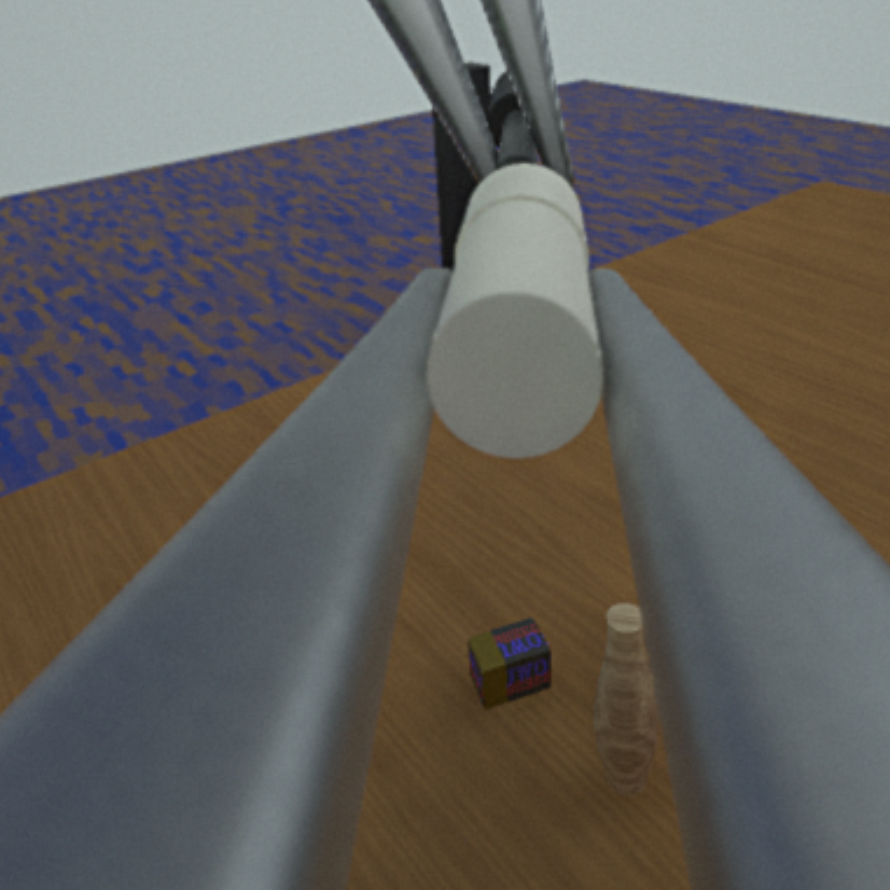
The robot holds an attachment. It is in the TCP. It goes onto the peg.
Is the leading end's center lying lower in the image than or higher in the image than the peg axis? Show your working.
Leading end at [524, 218], peg at [516, 176]
Gap along the axis ≈ 9.4 mm
Pushed straight on, it lands at [524, 200]
Its miss has a component of 23.1 px toward the bottom of the picture
Scale that way ≈ 7.04 px/mm
Offset = 23.1 / 7.04 = 3.3 mm
=> Lower
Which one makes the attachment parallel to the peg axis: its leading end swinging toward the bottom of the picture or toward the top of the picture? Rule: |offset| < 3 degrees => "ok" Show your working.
Leading end at [524, 218]
30 mm back along its center line: [519, 299]
If it were straight, that would be at [524, 305]
The difference has a component of 5.8 px toward the top of the picture
At about 9.94 px/mm, that's 5.8 / 9.94 = 0.6 mm
Its tail end leans asin(0.6 / 30) = 1° that way, so its leading end points toward the bottom of the picture
=> ok
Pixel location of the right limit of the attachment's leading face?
[581, 219]
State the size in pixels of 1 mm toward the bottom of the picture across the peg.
7.1
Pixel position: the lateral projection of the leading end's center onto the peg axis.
[516, 194]
